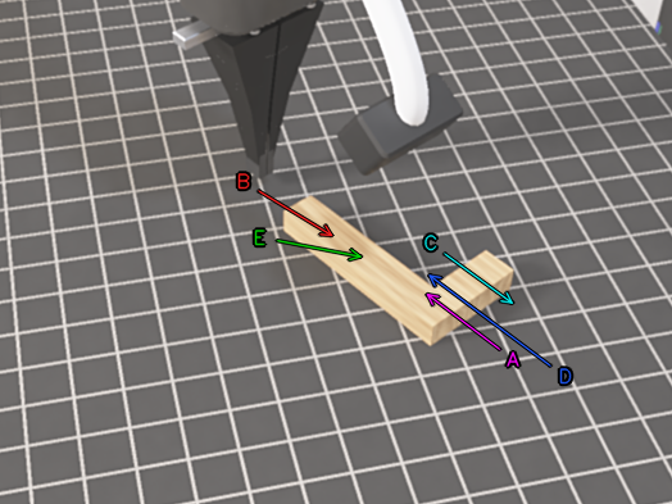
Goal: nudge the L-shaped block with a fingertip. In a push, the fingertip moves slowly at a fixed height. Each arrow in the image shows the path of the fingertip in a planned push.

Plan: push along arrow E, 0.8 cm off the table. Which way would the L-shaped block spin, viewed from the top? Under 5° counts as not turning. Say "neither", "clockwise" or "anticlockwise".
clockwise
